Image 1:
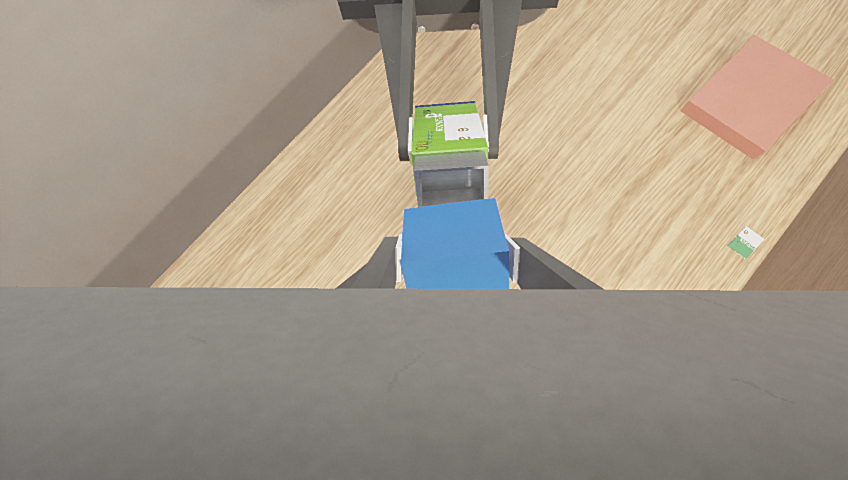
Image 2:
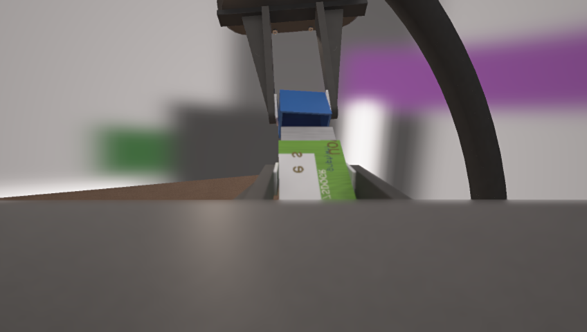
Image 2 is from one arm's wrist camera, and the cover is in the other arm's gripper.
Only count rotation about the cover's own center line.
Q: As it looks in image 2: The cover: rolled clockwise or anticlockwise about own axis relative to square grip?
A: clockwise
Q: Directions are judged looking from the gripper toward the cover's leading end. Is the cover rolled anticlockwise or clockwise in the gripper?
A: anticlockwise
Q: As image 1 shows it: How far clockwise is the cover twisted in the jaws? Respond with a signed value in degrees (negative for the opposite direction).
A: -9
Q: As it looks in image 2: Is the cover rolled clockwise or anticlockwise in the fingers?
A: clockwise
